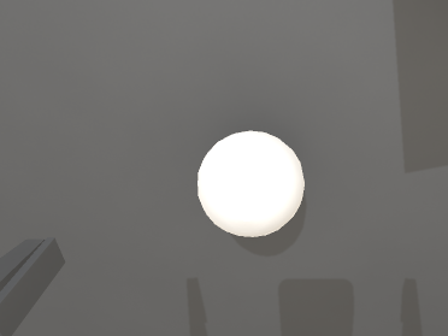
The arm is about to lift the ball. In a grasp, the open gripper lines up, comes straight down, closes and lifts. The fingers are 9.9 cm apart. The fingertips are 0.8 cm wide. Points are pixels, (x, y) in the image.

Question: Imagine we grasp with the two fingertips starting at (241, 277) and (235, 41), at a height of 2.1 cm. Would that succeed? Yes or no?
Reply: Yes
